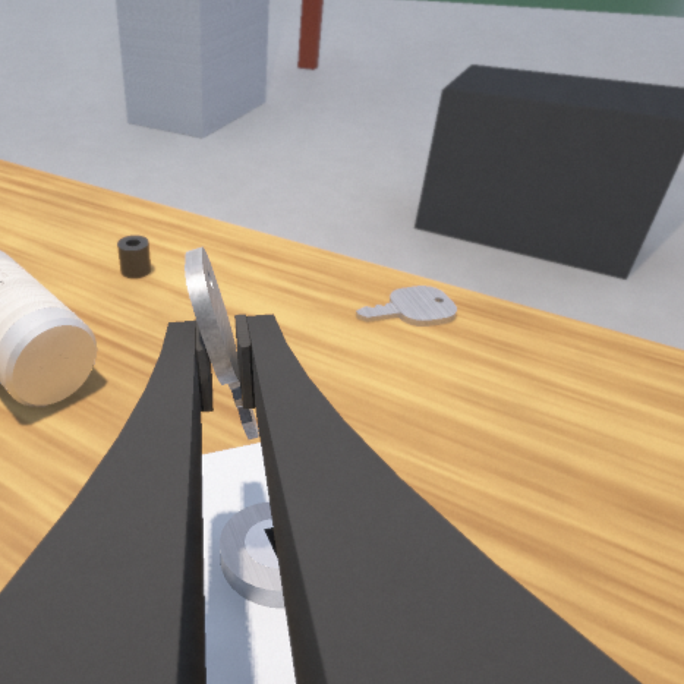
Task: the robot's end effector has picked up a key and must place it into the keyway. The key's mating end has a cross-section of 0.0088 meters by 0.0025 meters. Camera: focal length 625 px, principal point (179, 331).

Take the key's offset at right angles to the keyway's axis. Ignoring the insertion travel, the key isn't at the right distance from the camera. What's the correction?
Bring it closer to the camera.
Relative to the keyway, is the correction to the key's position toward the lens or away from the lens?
Toward the lens
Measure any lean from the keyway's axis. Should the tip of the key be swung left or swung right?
It should be swung left.
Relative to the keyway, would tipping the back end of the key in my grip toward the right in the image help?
Yes
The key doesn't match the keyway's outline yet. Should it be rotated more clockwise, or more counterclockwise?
It should be rotated more counterclockwise.
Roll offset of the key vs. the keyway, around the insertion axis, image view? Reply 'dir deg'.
cw 14
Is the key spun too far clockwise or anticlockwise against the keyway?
clockwise
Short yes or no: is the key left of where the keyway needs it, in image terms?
Yes
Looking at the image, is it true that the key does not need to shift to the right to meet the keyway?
No
